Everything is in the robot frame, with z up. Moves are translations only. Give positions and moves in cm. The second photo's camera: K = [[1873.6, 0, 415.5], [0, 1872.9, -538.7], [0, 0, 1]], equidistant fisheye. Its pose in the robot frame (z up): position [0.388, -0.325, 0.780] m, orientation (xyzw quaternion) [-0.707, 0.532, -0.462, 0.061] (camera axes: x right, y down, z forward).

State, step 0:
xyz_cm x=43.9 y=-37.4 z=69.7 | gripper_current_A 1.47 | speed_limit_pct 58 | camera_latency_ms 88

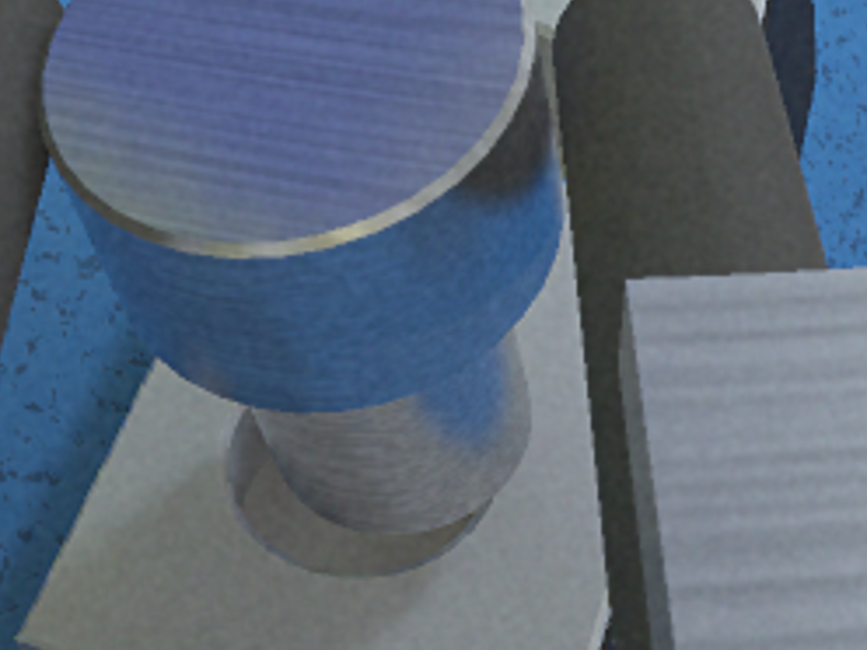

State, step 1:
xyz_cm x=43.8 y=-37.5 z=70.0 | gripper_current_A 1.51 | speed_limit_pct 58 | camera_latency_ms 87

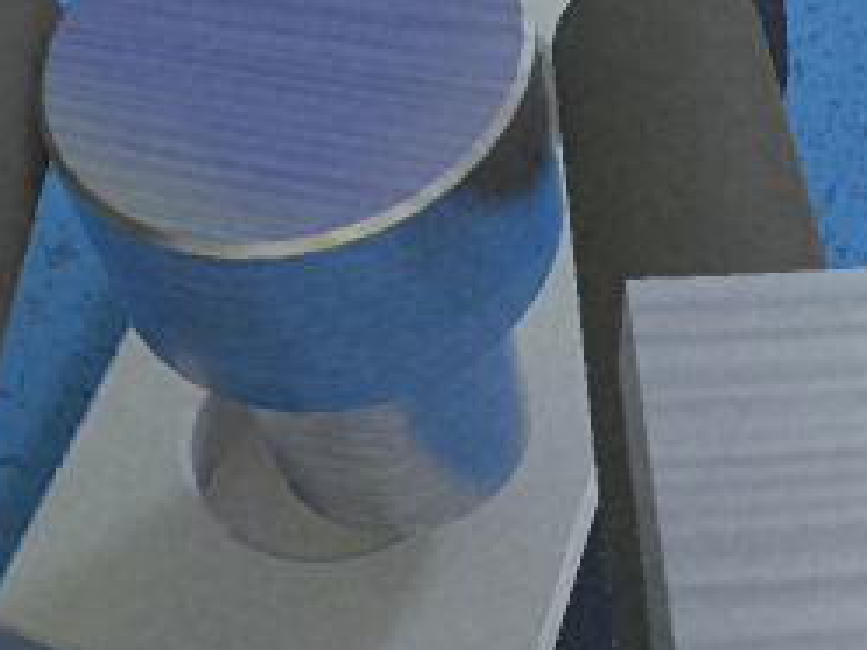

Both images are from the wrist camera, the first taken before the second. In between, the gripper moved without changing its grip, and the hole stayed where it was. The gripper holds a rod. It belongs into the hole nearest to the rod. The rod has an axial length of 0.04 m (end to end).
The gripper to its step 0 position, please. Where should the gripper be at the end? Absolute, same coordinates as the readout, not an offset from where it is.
x=43.9 y=-37.4 z=69.7
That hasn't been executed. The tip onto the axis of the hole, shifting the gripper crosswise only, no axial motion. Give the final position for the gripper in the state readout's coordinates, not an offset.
x=43.9 y=-37.0 z=69.6
